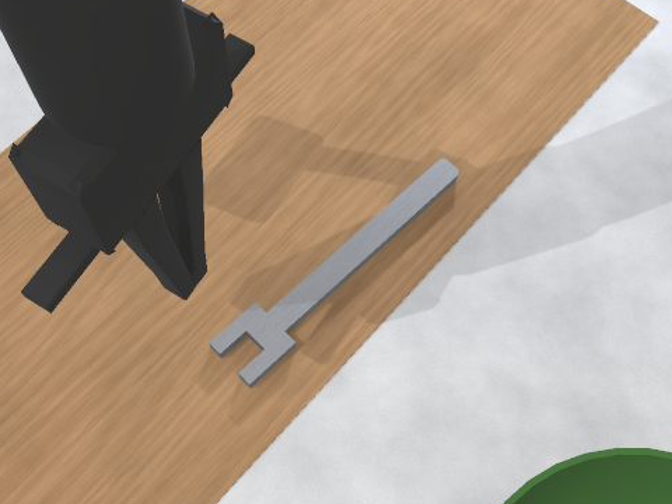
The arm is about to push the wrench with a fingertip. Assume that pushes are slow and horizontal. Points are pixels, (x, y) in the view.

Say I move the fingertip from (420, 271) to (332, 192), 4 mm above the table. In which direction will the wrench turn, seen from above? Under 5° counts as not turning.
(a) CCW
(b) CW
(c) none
a
